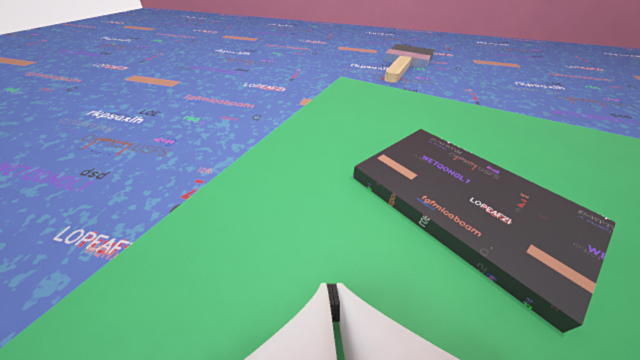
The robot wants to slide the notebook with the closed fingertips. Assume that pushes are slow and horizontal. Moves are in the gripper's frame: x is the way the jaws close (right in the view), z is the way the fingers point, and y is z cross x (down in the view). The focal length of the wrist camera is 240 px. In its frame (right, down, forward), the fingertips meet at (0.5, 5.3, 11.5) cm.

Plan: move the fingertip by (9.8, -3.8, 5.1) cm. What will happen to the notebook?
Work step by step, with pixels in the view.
The push goes from (331, 291) to (468, 195).
In the view, it goes mostly right.
The center of mass is at (468, 197).
The push's line passes through the center of mass.
Pushing right, through the center of mass, slides it with almost no turn.
Answer: It slides along with almost no turn.
